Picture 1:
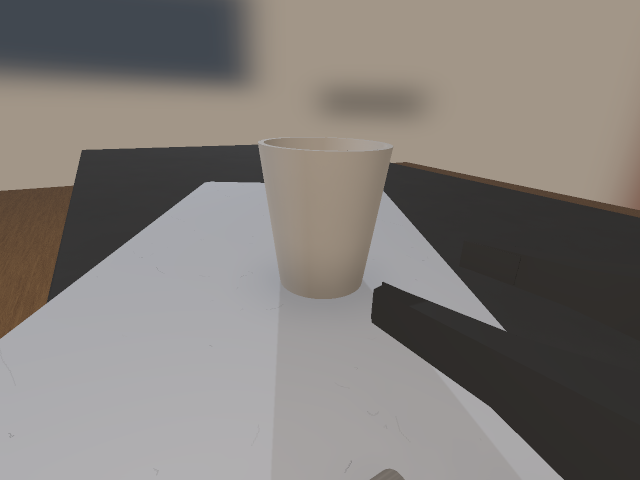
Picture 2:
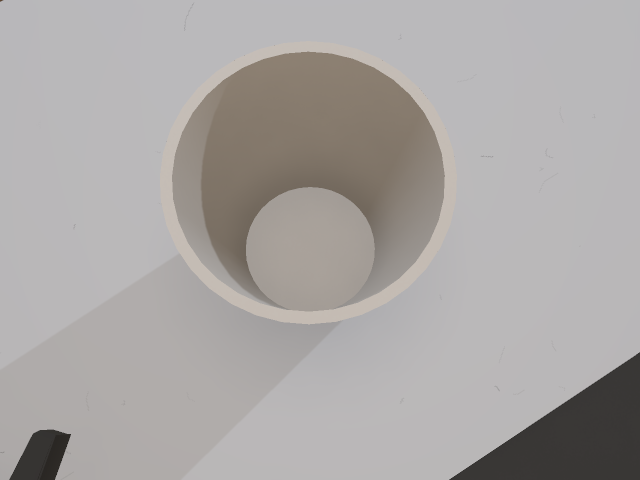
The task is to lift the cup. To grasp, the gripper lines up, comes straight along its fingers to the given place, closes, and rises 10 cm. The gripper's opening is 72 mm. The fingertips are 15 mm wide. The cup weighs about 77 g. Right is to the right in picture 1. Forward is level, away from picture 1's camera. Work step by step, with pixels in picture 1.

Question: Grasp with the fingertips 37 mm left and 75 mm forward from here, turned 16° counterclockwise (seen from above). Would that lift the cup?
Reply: Open fingertips: (313, 237) and (363, 210)
Their height above the table: 46 mm
Way in: clear.
The fingers overlap it by 23 mm from their tips.
Width at the pads: 66 mm
Once gripped, the pads press on it about 20° from head-on.
Weight: about 77 g
Center of mass: (323, 219)
The pads can hold that.
Answer: Yes
